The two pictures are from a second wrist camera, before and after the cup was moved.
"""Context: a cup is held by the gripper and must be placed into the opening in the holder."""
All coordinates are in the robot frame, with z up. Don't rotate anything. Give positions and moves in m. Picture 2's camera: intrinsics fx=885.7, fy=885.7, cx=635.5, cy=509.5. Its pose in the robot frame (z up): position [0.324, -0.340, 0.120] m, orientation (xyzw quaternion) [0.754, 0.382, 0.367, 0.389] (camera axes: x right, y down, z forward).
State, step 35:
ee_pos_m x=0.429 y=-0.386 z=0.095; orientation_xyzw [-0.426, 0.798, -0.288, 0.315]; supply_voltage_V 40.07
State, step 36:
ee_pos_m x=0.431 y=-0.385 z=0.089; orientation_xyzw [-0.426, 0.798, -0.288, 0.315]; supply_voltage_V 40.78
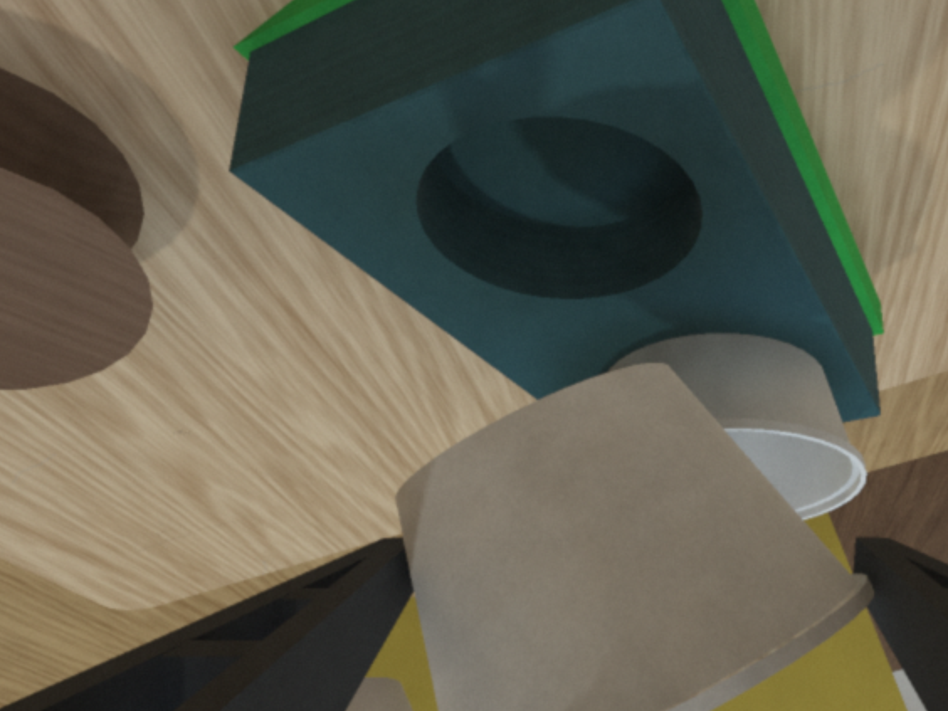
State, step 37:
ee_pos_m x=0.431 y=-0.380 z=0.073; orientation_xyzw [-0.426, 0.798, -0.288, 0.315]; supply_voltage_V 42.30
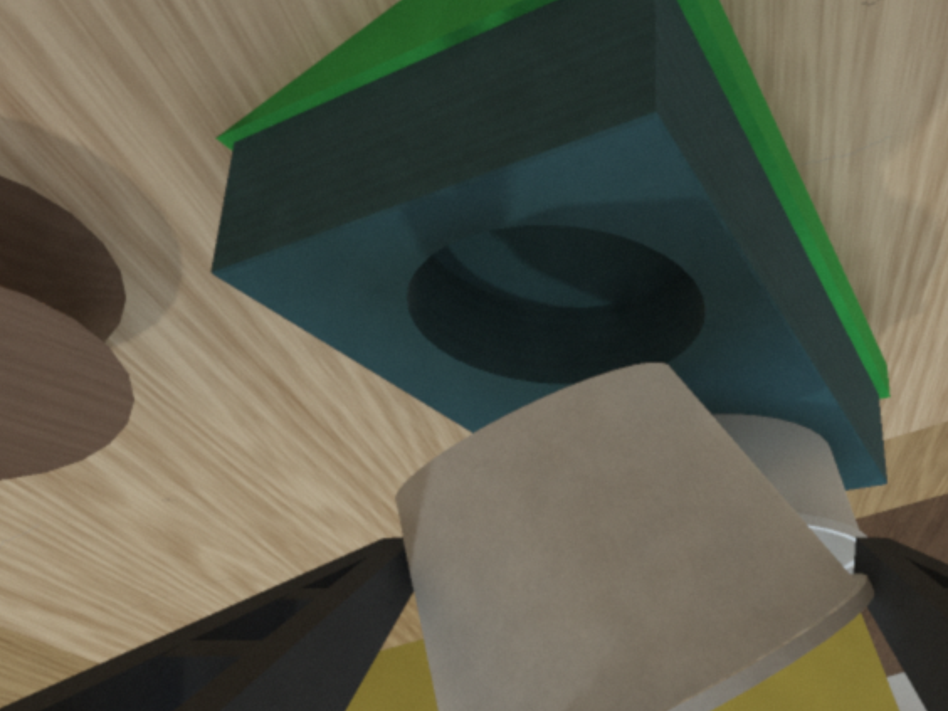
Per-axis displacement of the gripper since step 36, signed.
x=0.000 y=0.005 z=-0.016
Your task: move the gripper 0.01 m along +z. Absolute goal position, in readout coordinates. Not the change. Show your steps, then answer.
Now at x=0.431 y=-0.380 z=0.073
Move by x=0.000 y=0.000 z=0.010
x: 0.431 + 0.000 = 0.431
y: -0.380 + 0.000 = -0.380
z: 0.073 + 0.010 = 0.083
Answer: x=0.431 y=-0.380 z=0.083
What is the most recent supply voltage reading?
42.30 V
